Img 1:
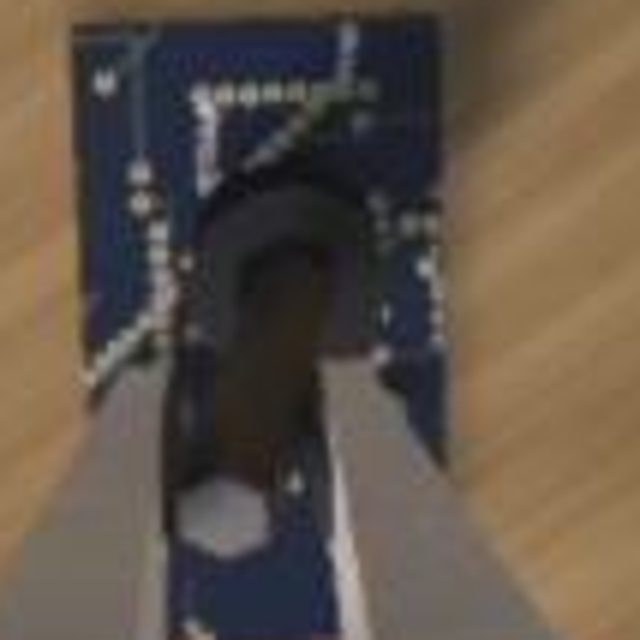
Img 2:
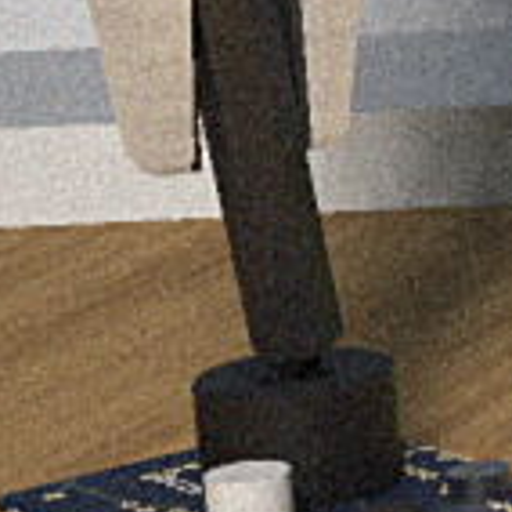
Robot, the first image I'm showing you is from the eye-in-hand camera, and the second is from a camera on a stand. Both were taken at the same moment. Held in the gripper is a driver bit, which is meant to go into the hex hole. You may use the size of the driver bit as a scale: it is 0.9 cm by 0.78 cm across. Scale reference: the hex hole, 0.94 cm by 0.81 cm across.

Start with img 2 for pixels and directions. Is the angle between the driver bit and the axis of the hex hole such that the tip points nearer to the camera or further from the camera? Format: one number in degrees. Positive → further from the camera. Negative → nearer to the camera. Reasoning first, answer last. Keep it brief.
If it were straight, the driver bit would be seen about 77° from end-on
It's seen about 65° from end-on
Its rear end leans 77 - 65 = 12° nearer to the camera, so its tip points further from the camera
So: 12
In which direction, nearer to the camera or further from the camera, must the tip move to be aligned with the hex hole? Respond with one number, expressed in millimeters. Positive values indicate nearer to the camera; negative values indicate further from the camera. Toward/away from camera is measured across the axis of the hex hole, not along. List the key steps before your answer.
Img 2: tip at [299, 346], hex hole at [293, 370]
Img 1: tip at [299, 293], hex hole at [288, 285]
Let g be the gap along the axis, d the offset away from img 2's camera, and s the offset to the right in img 2
s ≈ 0.8 mm
In img 2 it looks 2.2 mm out along the axis: 0.97 g + 0.22 d = 2.2
In img 1 it looks 0.9 mm out along the axis: 0.32 g - 0.79 d + 0.52 s = 0.9
Solving: g = 2.2 mm, d = 0.3 mm
So: 0.3
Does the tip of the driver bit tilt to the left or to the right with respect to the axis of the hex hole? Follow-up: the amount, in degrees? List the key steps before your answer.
Tip at [299, 346]
30 mm back along its center line: [239, 68]
If it were straight, that would be at [270, 47]
The difference has a component of 33.1 px to the left
At about 10.72 px/mm, that's 33.1 / 10.72 = 3.1 mm
Its rear end leans asin(3.1 / 30) = 6° that way, so its tip points to the right
So: 6° right
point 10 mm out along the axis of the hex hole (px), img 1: [292, 319]
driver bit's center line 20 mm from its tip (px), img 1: [264, 395]
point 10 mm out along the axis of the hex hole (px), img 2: [283, 271]
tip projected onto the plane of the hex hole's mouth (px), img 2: [301, 368]
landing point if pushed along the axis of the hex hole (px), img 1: [298, 286]
